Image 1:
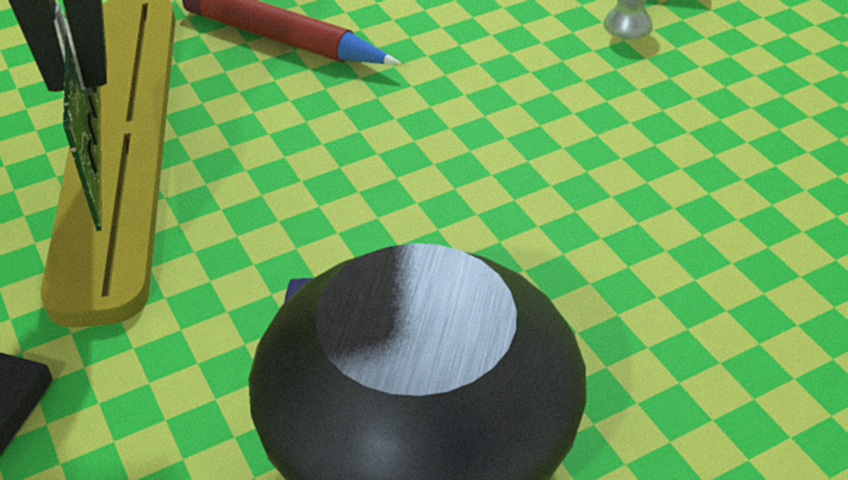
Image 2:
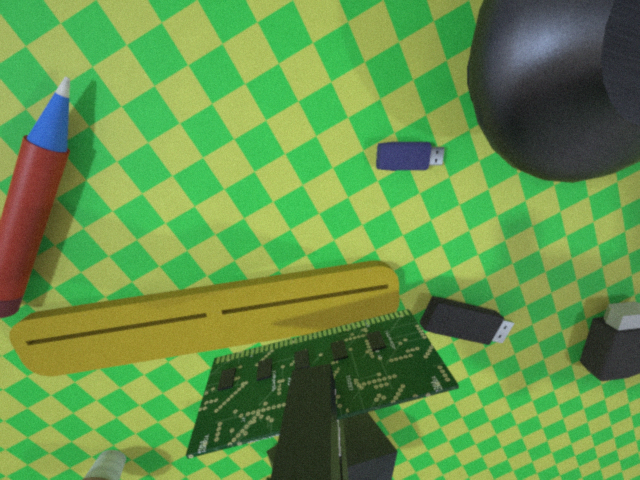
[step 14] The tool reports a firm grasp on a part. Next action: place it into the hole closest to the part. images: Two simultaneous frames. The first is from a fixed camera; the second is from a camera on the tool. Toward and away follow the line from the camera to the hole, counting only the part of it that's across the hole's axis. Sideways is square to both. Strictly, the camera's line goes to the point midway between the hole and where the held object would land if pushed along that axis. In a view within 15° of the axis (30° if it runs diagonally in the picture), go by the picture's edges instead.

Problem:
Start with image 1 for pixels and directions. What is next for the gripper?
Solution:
Twist the part 6° clockwise, as seen from its tail end. Then guide it straight in.

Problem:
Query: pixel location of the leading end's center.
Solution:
[98, 147]

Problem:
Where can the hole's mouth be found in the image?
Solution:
[117, 208]

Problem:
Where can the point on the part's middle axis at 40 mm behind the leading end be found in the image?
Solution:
[68, 43]

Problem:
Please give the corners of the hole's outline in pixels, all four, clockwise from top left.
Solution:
[123, 135], [130, 134], [109, 293], [101, 294]

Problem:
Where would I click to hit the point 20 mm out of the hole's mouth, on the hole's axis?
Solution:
[104, 164]

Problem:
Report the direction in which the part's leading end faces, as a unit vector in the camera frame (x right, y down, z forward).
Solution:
[0.02, 0.72, 0.69]

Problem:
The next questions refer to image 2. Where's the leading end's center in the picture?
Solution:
[312, 334]

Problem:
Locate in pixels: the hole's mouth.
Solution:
[306, 299]

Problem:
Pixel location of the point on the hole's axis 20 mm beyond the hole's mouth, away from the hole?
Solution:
[309, 323]

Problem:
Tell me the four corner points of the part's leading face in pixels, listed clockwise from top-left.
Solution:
[218, 356], [404, 309], [404, 312], [220, 359]

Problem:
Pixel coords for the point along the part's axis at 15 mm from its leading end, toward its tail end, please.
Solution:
[315, 360]

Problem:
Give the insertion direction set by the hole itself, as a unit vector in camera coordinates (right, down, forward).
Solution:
[-0.11, -0.35, 0.93]

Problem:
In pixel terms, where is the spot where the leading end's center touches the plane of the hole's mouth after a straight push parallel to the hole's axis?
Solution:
[307, 299]

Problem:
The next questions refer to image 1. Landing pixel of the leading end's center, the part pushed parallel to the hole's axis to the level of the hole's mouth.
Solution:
[117, 209]
